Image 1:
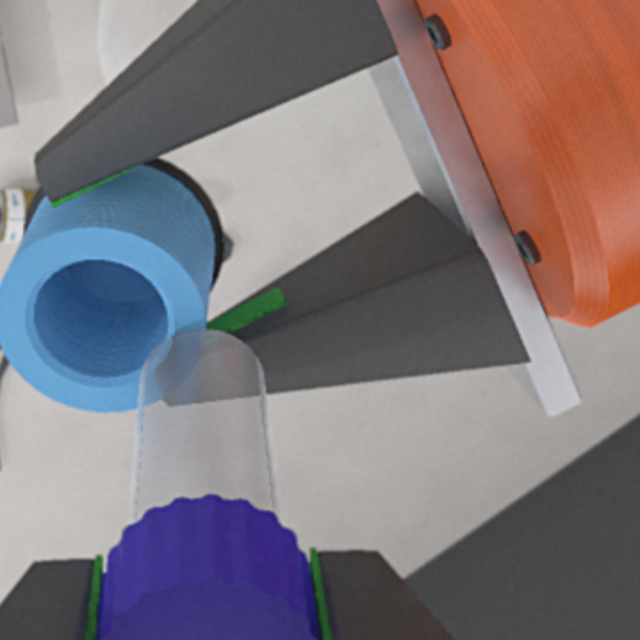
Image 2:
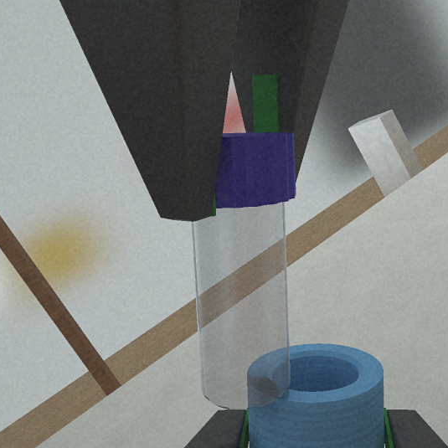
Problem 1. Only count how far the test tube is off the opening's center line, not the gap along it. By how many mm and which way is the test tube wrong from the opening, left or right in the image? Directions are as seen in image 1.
15.5 mm right
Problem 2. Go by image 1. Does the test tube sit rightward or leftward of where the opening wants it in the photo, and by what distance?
Rightward, 15.5 mm
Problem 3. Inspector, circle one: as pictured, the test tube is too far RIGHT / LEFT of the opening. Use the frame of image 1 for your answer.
Right
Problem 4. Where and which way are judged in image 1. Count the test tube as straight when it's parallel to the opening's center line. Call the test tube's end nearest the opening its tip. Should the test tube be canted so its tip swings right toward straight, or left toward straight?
Right
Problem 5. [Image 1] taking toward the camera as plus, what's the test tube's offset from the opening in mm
-5.4 mm
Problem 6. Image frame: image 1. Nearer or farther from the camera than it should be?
farther
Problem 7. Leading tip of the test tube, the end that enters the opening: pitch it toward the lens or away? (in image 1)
Toward the lens
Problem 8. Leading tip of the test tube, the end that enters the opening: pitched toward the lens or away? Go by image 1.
Away
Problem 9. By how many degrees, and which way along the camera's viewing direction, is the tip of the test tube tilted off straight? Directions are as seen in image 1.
3° away from the camera
